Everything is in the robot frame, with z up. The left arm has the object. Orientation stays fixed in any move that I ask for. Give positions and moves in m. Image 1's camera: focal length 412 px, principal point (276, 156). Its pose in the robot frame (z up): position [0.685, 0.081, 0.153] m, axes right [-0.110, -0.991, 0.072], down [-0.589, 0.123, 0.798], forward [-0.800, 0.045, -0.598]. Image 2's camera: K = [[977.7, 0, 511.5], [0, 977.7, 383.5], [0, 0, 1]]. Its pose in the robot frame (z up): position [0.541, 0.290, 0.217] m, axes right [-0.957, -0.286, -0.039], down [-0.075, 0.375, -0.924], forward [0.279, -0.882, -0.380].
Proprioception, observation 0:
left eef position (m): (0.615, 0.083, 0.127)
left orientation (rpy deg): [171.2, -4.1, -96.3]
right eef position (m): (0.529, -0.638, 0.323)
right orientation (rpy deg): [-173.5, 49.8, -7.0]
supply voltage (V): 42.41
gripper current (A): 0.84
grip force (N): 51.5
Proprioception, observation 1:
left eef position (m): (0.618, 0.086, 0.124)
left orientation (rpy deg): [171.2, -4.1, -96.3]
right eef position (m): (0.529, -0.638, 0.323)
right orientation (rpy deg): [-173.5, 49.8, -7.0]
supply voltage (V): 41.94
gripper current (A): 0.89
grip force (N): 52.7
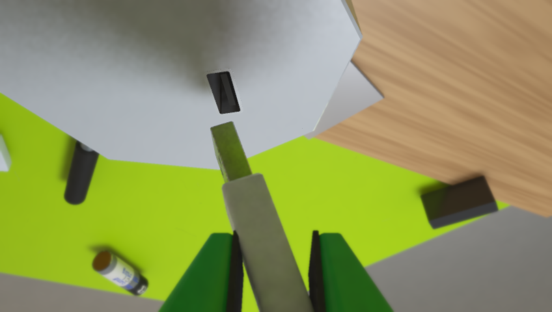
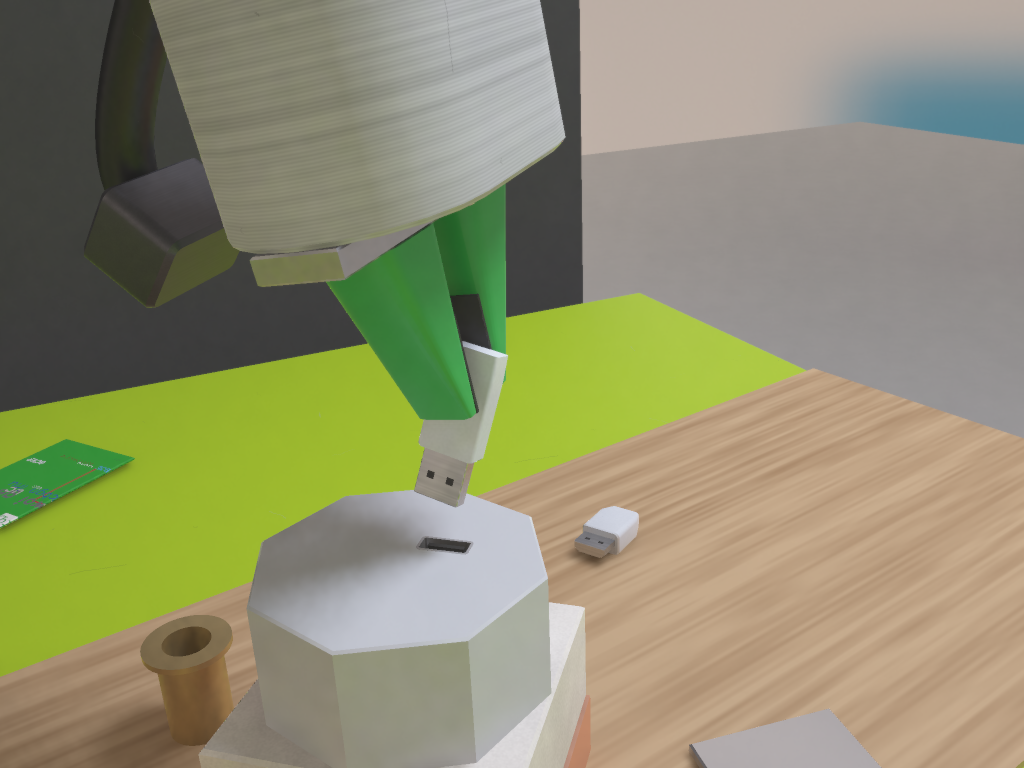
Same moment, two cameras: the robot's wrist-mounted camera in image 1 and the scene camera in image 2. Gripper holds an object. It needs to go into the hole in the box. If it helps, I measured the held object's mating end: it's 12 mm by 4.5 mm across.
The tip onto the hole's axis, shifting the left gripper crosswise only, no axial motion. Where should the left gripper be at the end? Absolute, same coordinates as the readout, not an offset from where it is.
(0.617, 0.086, 0.124)
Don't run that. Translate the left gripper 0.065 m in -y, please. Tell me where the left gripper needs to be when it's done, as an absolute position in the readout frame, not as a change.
(0.618, 0.021, 0.124)
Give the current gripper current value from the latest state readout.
0.89 A
